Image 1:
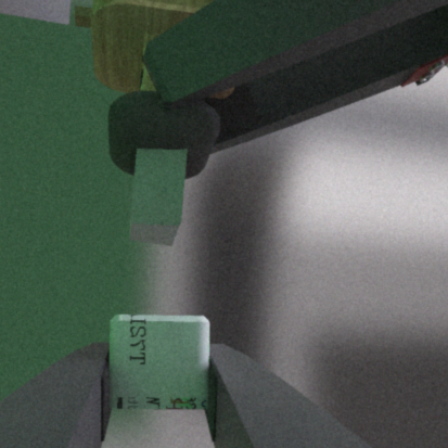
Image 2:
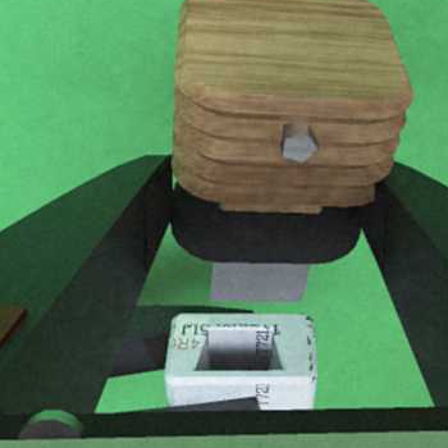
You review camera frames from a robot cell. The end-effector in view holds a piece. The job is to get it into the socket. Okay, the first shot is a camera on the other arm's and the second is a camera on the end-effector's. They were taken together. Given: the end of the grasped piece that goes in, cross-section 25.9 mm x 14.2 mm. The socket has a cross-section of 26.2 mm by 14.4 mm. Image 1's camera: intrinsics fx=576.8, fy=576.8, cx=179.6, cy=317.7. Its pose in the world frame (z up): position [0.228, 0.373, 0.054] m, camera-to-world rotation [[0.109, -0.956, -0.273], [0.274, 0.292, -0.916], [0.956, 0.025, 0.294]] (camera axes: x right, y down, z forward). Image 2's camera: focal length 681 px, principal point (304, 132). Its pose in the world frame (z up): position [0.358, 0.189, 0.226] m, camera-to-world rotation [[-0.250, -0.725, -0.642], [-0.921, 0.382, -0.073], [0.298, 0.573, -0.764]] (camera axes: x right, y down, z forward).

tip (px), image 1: (153, 234)
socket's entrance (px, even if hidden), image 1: (164, 318)
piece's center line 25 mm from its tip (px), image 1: (159, 155)
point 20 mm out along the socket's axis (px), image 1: (165, 250)
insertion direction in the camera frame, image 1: [-0.01, 1.00, -0.04]
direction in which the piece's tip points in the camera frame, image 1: [-0.08, 0.99, -0.12]
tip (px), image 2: (255, 282)
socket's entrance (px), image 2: (239, 348)
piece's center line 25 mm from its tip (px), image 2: (264, 222)
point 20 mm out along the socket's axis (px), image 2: (240, 304)
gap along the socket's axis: 0.025 m
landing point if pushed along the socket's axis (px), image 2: (253, 338)
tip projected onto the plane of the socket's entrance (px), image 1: (151, 318)
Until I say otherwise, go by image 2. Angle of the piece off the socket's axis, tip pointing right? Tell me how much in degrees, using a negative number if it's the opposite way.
-5
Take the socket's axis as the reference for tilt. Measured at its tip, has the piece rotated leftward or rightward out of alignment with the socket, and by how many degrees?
Leftward, 5°
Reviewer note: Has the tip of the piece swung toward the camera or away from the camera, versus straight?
The tip has swung 4° away from the camera.
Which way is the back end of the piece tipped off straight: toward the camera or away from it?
The back end is tipped toward the camera.
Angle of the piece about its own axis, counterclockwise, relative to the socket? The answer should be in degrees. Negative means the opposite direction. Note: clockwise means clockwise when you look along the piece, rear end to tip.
3
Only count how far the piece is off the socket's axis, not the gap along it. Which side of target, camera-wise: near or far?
Far.
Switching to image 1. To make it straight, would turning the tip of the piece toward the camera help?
No
